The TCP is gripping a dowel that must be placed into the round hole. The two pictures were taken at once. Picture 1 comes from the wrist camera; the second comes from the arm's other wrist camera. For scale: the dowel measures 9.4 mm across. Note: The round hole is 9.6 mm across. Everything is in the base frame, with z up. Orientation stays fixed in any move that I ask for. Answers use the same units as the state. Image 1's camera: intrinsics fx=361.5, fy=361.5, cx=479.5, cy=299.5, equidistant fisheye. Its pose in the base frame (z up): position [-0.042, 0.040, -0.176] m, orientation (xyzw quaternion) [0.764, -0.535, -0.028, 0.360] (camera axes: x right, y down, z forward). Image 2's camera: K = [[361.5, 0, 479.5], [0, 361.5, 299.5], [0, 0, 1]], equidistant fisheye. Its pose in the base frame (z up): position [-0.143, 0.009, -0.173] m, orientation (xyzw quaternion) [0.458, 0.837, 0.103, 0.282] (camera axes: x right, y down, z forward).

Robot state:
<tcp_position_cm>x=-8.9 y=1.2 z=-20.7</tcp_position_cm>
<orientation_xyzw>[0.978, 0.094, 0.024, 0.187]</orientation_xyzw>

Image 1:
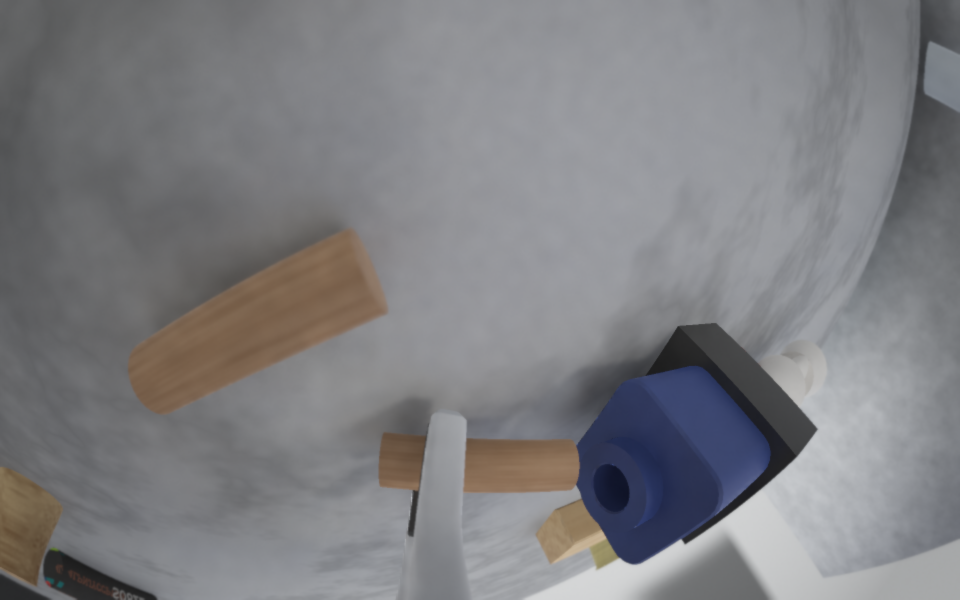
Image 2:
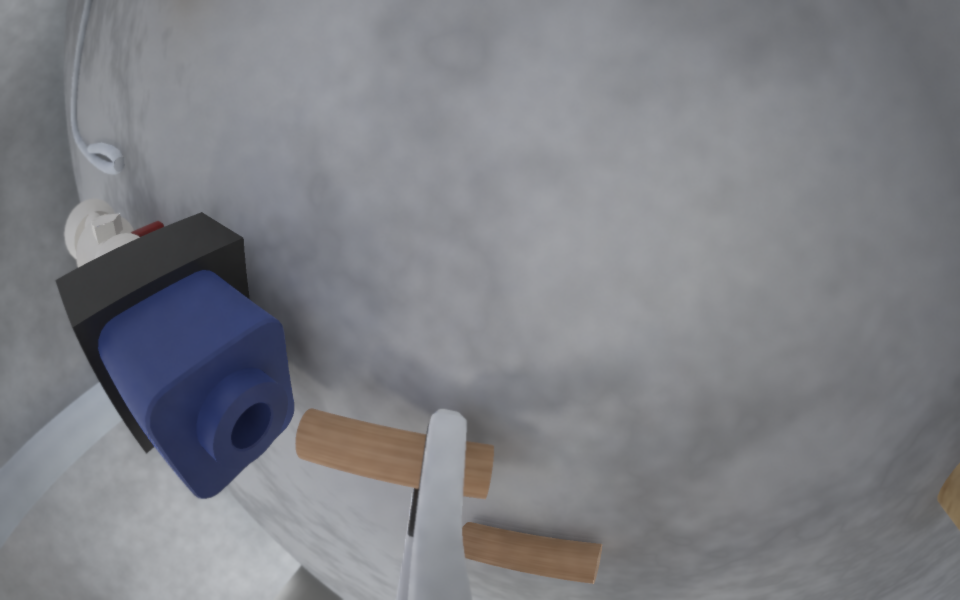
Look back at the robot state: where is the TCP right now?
x=-8.9 y=1.2 z=-20.7

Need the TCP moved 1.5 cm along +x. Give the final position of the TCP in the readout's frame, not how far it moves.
x=-7.4 y=1.2 z=-20.7

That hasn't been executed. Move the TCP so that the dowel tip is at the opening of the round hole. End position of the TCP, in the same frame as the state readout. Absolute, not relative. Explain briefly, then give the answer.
Now at x=-8.9 y=1.2 z=-20.7
Move by x=-0.1 y=-0.7 z=0.6
x: -8.9 - 0.1 = -9.0
y: 1.2 - 0.7 = 0.5
z: -20.7 + 0.6 = -20.1
Answer: x=-9.0 y=0.5 z=-20.1
